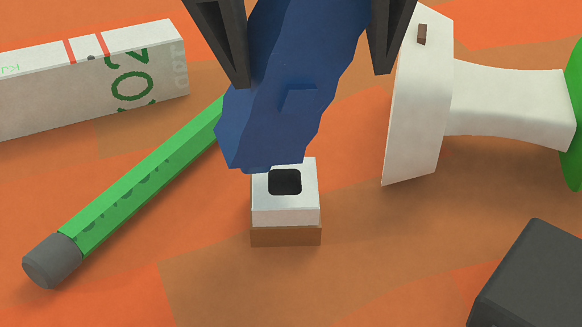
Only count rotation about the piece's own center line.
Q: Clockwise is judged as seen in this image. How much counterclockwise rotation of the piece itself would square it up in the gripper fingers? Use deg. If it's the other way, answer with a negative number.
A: -20

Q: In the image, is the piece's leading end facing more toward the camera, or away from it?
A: away

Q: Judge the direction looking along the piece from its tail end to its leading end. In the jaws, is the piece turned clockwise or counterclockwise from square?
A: counterclockwise

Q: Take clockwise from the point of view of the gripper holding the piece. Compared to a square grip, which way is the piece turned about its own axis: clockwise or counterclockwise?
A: counterclockwise
